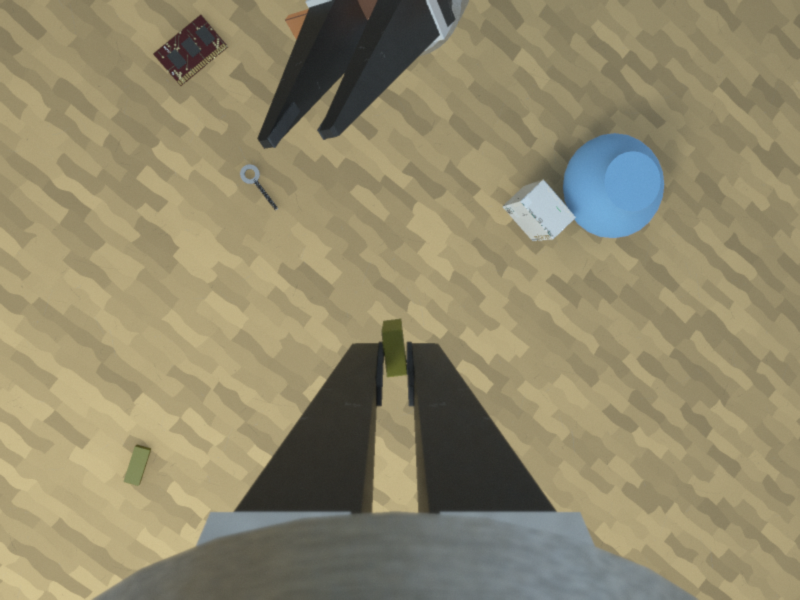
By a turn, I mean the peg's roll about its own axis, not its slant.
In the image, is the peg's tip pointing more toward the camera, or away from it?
Away

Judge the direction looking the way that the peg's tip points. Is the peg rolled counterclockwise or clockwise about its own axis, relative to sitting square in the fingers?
Counterclockwise

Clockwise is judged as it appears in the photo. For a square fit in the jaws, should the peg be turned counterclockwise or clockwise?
Clockwise

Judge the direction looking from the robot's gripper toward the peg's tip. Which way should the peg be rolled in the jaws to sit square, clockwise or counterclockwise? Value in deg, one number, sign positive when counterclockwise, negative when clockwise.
-7

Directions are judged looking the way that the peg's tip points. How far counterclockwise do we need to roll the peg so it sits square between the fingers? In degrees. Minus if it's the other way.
-7
